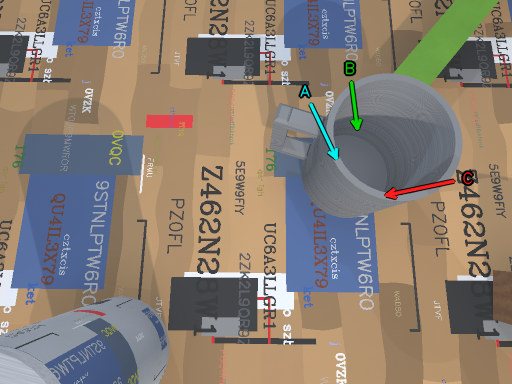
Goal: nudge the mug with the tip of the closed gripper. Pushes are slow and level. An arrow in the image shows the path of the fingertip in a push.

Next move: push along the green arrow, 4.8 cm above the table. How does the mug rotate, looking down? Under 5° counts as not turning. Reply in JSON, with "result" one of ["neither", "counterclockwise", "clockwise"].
{"result": "neither"}
